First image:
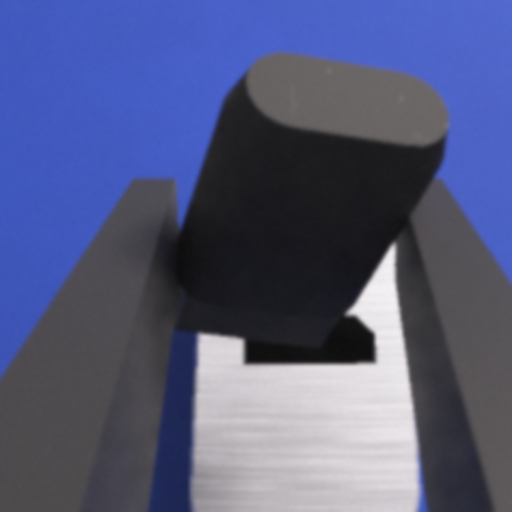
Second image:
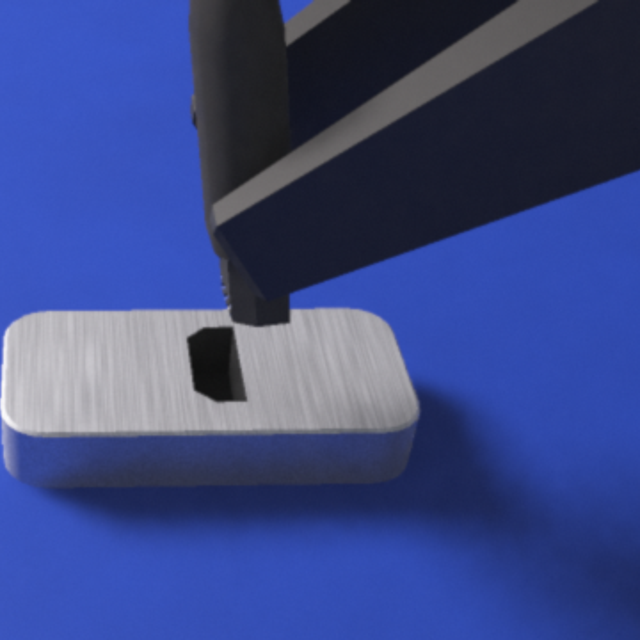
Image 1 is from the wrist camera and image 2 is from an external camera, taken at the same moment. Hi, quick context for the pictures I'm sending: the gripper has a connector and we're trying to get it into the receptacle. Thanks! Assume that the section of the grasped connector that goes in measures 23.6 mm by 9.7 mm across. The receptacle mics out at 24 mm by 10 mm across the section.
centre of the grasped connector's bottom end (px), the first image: (247, 314)
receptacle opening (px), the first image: (309, 339)
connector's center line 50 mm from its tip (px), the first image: (341, 117)
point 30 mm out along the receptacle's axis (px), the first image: (313, 269)
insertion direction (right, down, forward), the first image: [0.00, 0.66, 0.75]
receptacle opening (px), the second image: (215, 363)
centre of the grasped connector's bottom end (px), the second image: (253, 302)
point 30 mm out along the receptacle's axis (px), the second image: (227, 232)
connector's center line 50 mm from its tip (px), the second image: (233, 10)
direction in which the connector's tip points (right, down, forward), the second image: [0.12, 0.89, 0.44]
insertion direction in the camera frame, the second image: [-0.01, 0.75, 0.66]
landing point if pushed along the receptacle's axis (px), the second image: (242, 396)
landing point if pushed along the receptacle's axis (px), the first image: (252, 361)
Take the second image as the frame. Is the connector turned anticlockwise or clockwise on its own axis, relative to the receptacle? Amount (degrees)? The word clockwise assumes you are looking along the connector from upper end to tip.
0°
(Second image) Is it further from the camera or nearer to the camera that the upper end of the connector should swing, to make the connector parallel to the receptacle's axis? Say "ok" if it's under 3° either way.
nearer
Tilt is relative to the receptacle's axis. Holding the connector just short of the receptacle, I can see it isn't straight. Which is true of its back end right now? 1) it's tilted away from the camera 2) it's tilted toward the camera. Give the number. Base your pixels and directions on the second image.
1
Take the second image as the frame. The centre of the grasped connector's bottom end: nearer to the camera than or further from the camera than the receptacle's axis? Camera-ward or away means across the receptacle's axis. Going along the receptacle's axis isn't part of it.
nearer
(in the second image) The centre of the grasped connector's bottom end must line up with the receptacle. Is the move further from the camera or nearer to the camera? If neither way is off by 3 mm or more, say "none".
further
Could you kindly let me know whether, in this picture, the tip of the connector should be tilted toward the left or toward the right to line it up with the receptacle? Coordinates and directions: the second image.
The tip should be tilted toward the left.
